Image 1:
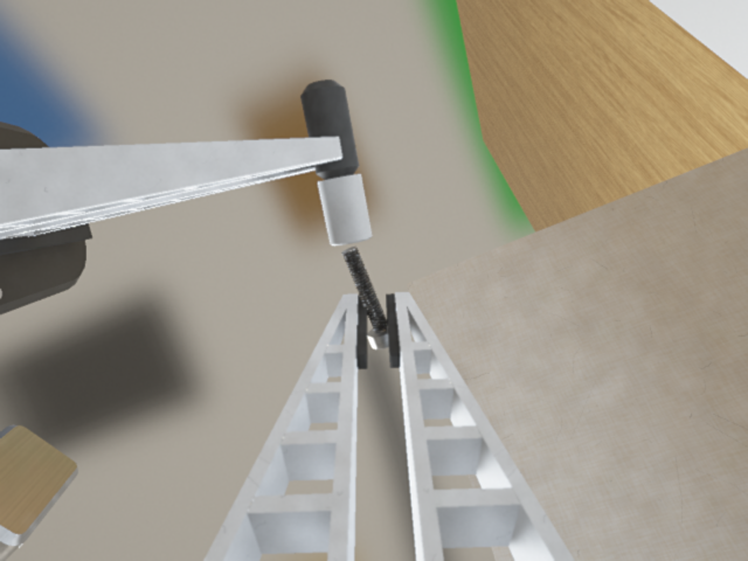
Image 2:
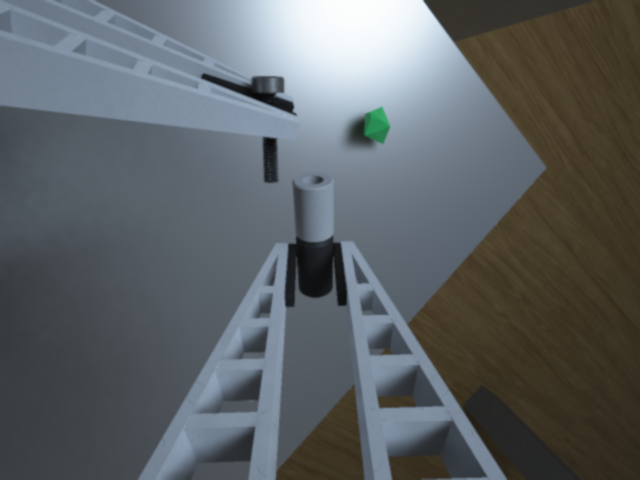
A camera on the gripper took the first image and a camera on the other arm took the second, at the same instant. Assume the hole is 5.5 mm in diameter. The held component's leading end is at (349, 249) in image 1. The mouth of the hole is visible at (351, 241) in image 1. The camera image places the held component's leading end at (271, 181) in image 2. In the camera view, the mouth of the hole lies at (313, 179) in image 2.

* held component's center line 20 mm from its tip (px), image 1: (381, 326)
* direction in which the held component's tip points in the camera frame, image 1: [-0.37, -0.90, -0.25]
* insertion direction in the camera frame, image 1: [-0.18, -0.96, -0.21]
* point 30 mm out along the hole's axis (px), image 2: (309, 48)
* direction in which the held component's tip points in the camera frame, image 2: [-0.01, 0.93, 0.36]
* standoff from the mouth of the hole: 1 mm
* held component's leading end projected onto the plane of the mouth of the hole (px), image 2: (271, 183)
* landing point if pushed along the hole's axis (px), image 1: (348, 247)
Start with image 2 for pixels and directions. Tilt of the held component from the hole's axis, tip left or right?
left
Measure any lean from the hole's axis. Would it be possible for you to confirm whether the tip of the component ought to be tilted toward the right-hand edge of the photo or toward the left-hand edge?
It ought to be tilted toward the right-hand edge.
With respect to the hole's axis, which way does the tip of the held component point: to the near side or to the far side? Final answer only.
near side
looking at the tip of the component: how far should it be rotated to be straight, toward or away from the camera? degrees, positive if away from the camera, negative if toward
+11°
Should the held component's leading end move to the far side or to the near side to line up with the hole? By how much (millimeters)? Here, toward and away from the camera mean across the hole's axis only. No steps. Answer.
far side, 1 mm
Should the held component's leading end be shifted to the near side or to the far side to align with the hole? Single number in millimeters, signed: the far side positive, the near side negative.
+1
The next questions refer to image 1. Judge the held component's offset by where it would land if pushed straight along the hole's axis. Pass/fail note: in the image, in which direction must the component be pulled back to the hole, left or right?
Right
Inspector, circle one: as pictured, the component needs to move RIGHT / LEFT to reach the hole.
Right
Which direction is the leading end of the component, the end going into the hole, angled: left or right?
left
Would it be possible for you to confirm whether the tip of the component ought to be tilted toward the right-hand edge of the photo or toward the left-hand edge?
It ought to be tilted toward the right-hand edge.
